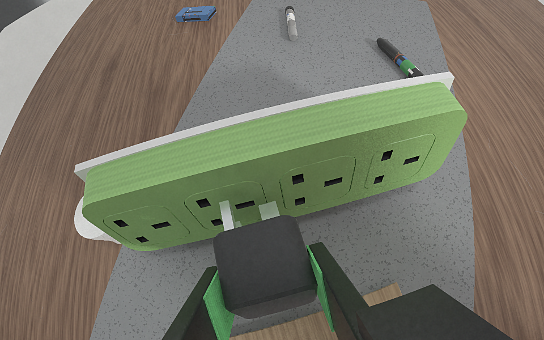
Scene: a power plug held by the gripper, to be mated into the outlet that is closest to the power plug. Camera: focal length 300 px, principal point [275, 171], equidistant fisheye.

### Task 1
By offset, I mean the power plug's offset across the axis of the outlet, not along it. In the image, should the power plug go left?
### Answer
Yes
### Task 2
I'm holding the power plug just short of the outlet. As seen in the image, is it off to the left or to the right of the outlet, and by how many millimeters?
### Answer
To the right, 9.9 mm
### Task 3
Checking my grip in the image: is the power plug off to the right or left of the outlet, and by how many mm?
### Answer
Right, 9.9 mm
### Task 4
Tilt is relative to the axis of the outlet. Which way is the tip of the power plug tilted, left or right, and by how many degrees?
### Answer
Left, 2 degrees
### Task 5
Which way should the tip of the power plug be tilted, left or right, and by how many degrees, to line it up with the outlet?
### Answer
Right, 2 degrees
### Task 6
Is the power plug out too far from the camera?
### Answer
No
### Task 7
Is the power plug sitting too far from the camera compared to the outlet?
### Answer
No
